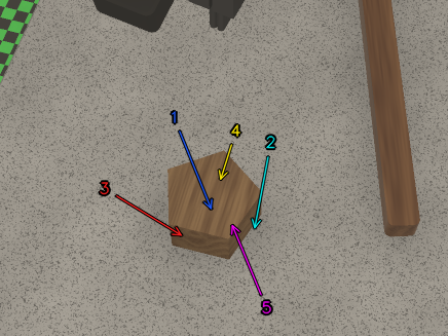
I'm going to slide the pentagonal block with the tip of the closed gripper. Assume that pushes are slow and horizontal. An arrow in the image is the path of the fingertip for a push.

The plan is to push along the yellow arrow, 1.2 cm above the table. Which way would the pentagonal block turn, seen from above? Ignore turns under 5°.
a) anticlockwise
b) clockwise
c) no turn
c
